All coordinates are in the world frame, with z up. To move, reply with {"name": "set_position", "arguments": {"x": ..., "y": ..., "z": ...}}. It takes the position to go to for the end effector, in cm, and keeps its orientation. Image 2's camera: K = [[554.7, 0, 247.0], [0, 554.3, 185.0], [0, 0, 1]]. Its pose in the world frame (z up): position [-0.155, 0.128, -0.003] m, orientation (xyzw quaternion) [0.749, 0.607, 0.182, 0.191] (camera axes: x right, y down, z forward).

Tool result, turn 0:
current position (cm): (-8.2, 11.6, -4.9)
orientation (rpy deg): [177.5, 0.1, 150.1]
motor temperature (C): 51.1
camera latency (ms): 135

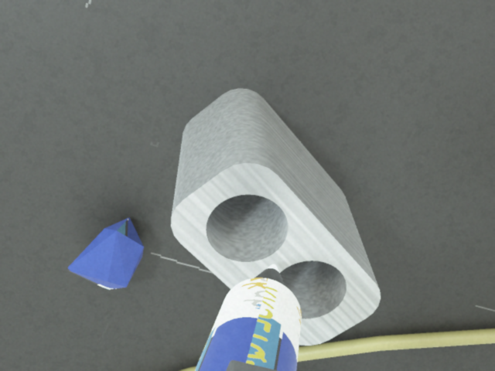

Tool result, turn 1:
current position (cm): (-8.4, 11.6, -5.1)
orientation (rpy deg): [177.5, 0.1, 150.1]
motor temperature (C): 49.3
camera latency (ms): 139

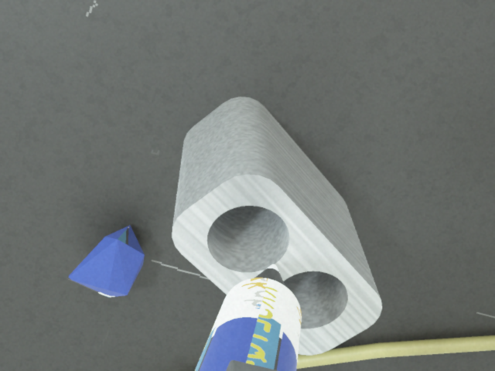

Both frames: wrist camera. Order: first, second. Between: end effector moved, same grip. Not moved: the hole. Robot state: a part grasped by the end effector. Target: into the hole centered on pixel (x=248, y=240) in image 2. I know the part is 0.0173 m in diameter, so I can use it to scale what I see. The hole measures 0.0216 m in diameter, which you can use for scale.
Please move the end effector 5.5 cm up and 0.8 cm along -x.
{"name": "set_position", "arguments": {"x": -9.2, "y": 11.6, "z": 0.4}}
